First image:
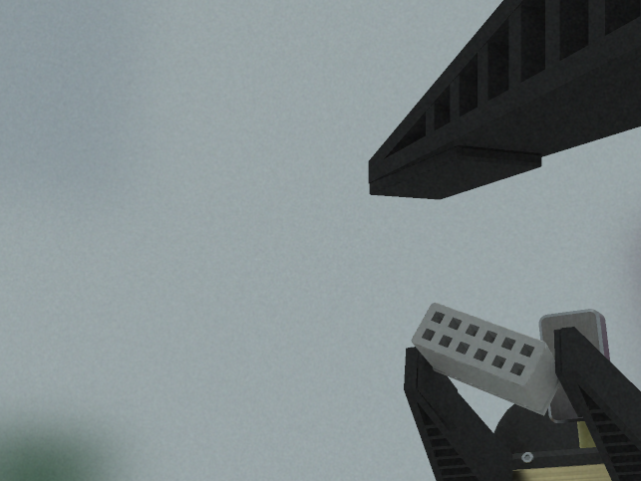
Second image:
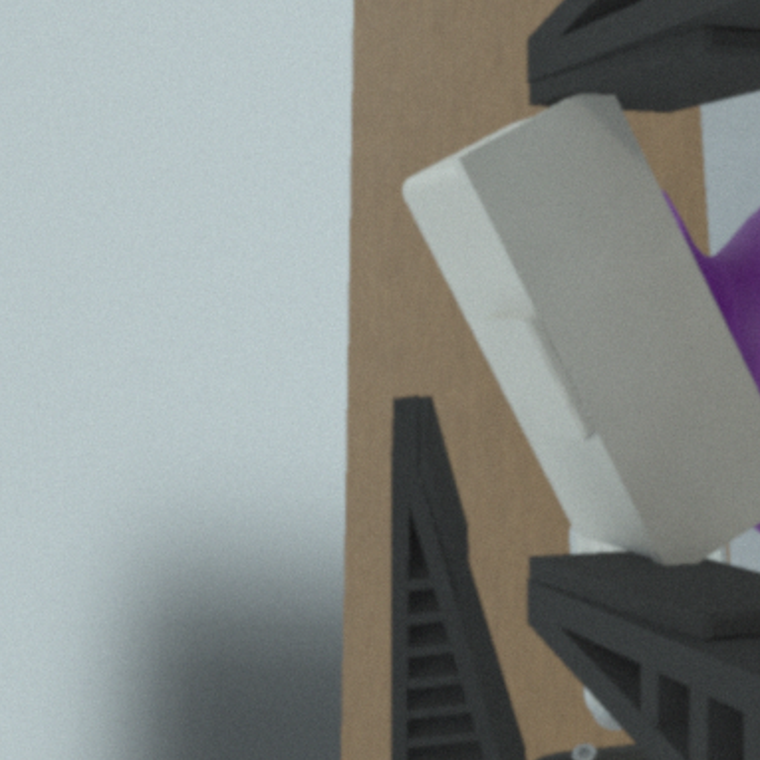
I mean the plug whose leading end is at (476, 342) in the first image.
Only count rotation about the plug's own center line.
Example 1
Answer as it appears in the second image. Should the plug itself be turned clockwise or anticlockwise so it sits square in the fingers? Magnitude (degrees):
28 deg clockwise
